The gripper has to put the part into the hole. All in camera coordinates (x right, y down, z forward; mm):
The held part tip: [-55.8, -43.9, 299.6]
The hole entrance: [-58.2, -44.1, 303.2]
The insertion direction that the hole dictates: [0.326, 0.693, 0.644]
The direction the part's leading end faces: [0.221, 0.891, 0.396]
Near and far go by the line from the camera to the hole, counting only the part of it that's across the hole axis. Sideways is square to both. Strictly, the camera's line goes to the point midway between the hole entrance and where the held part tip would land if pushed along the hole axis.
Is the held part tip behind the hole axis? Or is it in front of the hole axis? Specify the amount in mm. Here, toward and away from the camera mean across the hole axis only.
3.8 mm in front
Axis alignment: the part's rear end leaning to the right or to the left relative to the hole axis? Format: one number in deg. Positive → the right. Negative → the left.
12
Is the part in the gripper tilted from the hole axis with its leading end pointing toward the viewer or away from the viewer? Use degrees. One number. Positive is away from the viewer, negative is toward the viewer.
-15
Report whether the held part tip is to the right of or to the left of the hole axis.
right
